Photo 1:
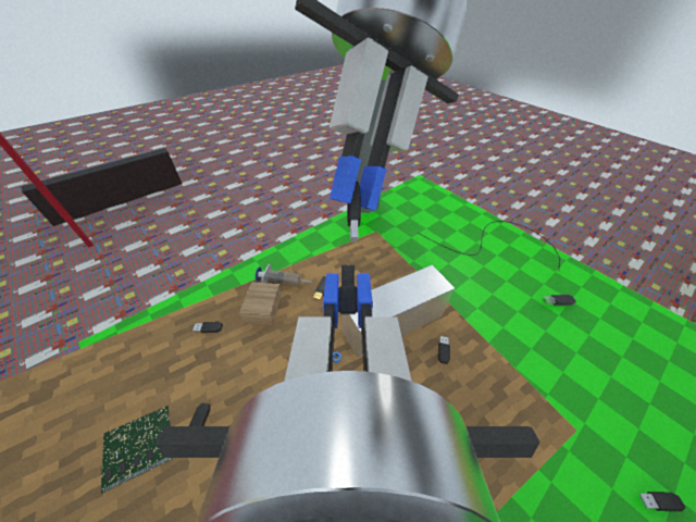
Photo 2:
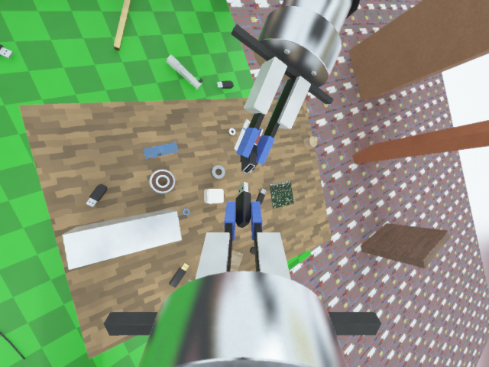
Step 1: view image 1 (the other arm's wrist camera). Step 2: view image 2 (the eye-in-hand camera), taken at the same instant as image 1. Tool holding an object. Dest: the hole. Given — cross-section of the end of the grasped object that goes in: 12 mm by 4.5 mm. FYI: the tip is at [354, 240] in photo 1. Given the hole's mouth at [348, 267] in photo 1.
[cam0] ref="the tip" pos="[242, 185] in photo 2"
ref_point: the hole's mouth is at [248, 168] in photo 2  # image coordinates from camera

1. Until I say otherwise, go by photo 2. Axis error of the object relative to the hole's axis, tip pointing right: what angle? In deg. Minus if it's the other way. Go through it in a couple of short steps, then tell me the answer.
Tip at [242, 185]
30 mm back along its center line: [243, 213]
If it were straight, that would be at [242, 213]
The difference has a component of 0.4 px right
At about 1.15 px/mm, that's 0.4 / 1.15 = 0.3 mm
Its rear end leans asin(0.3 / 30) = 1° that way, so its tip points left
=> -1

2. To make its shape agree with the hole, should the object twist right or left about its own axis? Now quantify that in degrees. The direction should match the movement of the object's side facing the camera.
Right, 3°

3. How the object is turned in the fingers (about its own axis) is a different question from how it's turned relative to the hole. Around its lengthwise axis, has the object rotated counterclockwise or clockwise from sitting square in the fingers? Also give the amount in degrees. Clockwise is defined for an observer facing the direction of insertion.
Clockwise, 30°
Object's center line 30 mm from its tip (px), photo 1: [353, 198]
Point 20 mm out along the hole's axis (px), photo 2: [249, 184]
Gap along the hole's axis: 19.7 mm
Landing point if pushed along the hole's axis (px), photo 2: [243, 170]
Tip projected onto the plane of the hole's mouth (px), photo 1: [354, 268]
